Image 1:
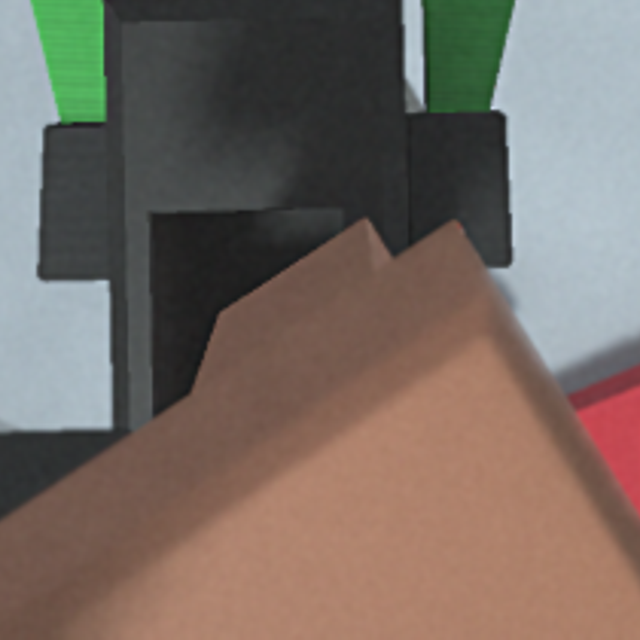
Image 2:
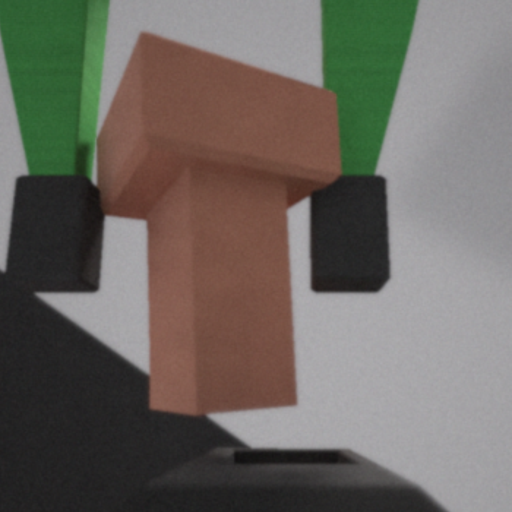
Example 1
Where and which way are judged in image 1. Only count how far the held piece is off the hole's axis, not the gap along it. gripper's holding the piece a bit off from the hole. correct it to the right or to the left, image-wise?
to the left

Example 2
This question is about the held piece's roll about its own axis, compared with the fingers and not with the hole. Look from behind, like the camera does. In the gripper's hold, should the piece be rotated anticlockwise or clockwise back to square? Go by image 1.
It should be rotated clockwise by 31 degrees.

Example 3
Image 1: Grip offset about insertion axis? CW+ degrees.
-31°

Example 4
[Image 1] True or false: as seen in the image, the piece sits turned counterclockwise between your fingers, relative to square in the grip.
True

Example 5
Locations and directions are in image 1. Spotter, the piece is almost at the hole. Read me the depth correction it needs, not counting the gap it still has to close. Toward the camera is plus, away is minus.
-2.0 mm

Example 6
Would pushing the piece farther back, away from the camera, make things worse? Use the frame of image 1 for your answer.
No

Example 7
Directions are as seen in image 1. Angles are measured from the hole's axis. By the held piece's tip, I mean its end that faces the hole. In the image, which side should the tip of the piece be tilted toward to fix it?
Right

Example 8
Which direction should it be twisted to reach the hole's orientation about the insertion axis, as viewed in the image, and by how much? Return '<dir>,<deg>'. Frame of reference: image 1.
clockwise,31

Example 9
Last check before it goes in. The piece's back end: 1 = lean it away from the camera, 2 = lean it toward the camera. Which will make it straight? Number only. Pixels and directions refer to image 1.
1

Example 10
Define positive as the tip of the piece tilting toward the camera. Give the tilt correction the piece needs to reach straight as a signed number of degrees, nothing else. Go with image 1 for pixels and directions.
5
